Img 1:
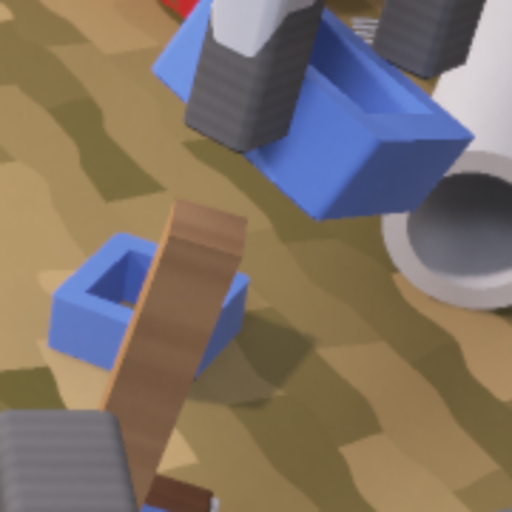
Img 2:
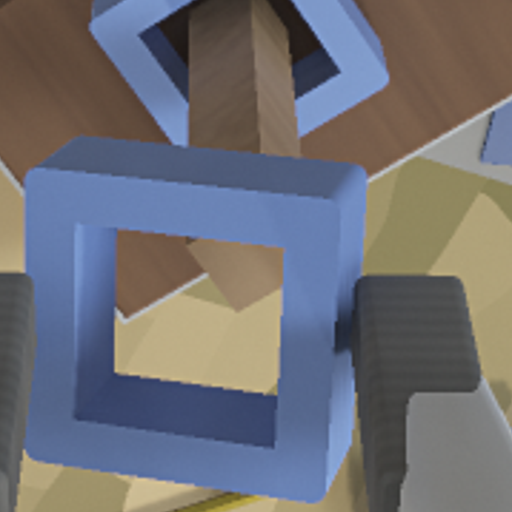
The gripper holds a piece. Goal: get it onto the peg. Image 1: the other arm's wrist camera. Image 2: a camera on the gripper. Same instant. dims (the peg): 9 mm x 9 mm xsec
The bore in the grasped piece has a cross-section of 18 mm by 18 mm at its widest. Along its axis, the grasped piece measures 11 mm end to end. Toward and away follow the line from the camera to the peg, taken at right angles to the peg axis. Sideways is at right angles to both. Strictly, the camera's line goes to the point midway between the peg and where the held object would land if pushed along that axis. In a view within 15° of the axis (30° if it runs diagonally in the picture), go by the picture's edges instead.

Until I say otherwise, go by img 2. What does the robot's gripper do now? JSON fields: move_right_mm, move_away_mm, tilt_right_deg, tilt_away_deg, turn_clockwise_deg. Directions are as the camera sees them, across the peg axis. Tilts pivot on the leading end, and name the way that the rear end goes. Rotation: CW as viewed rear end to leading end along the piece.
{"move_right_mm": 3.7, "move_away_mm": 3.3, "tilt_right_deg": 15, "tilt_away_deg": 10, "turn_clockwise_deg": -34}
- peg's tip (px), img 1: (208, 226)
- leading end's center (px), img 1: (284, 142)
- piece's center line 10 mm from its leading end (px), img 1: (336, 74)
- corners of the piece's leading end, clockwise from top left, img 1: (146, 68), (256, 71), (416, 213), (314, 222)
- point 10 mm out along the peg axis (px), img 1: (235, 157)
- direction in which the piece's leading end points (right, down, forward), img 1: [-0.48, 0.73, 0.48]
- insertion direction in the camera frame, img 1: [-0.19, 0.78, 0.60]
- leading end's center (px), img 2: (211, 293)
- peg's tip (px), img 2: (250, 257)
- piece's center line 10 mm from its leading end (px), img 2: (180, 330)
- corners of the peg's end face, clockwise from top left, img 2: (185, 246), (264, 200), (314, 269), (236, 313)
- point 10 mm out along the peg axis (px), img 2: (252, 308)
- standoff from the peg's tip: 13 mm
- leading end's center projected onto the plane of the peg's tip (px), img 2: (210, 228)
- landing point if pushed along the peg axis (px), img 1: (248, 231)
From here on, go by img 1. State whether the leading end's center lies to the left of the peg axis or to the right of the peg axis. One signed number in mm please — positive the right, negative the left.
+5
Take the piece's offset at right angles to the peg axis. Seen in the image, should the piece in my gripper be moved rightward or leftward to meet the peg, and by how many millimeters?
Leftward, 5 mm
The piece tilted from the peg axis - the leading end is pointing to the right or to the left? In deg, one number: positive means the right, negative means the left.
-15
